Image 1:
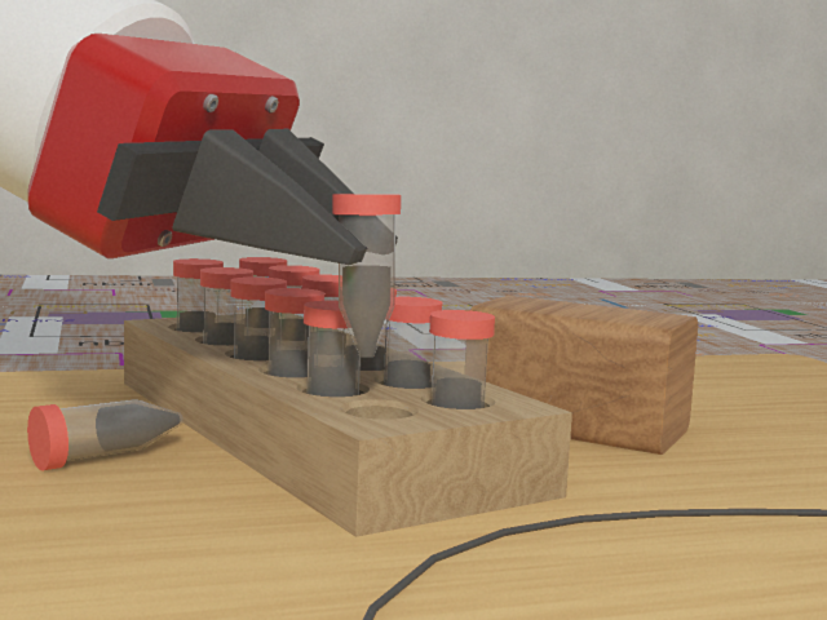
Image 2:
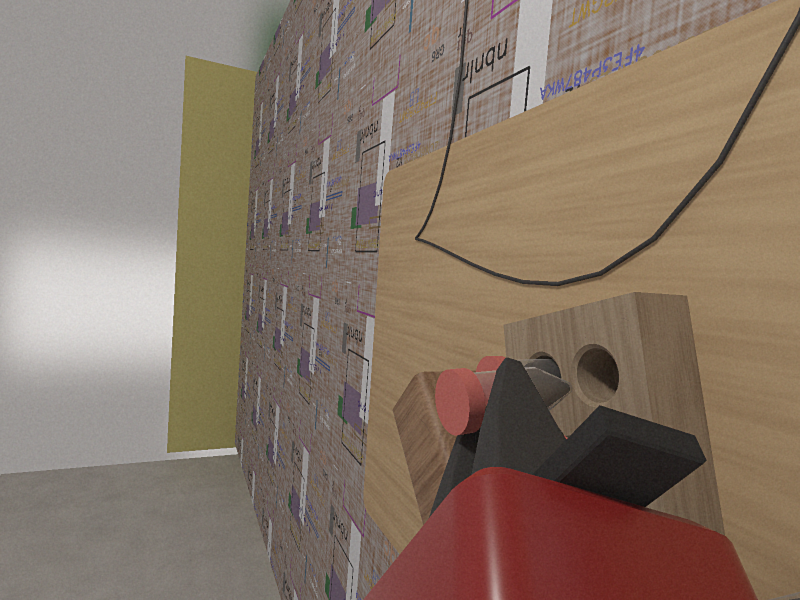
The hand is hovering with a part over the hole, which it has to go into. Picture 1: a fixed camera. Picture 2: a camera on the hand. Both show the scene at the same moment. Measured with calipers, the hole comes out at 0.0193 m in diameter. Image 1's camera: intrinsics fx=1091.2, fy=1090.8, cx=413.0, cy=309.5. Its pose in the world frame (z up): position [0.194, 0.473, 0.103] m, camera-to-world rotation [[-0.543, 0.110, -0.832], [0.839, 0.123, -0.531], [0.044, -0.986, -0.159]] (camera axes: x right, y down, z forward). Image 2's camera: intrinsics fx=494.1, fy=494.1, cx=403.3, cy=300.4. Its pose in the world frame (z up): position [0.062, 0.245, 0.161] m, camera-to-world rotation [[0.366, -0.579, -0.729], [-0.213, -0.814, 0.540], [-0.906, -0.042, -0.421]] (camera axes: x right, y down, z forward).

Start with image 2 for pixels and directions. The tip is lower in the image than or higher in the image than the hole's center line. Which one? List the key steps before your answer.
Tip at (568, 387), hole at (593, 375)
Gap along the axis ≈ 14.8 mm
Pushed straight in, it lands at (600, 386)
Its miss has a component of 11.4 px toward the bottom of the picture
Scale that way ≈ 2.9 px/mm
Offset = 11.4 / 2.9 = 3.9 mm
=> Lower
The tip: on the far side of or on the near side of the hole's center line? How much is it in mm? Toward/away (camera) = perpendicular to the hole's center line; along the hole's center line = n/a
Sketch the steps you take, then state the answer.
Image 2: tip at (568, 387), hole at (593, 375)
Image 1: tip at (366, 356), hole at (379, 409)
Let g be the gap along the axis, d the offset away from image 2's camera, and s the offset downward in image 2
s ≈ 3.9 mm
In image 2 it looks 8.4 mm out along the axis: 0.7 g + 0.72 d - 0.01 s = 8.4
In image 1 it looks 14.8 mm out along the axis: 0.97 g + 0.13 d + 0.21 s = 14.8
Solving: g = 14.8 mm, d = -2.6 mm
=> 2.6 mm to the near side
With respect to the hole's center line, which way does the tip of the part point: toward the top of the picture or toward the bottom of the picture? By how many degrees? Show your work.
Tip at (568, 387)
30 mm back along its center line: (494, 396)
If it were straight, that would be at (493, 390)
The difference has a component of 5.9 px toward the bottom of the picture
At about 3.3 px/mm, that's 5.9 / 3.3 = 1.8 mm
Its rear end leans asin(1.8 / 30) = 3° that way, so its tip points toward the top of the picture
=> 3° up
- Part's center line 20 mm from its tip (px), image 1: (366, 286)
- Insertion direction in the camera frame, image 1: [-0.04, 0.99, 0.16]
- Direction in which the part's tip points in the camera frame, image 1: [0.00, 0.99, 0.11]
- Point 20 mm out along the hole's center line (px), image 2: (549, 376)
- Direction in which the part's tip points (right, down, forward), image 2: [0.90, -0.02, 0.44]
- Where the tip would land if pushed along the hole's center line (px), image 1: (364, 406)
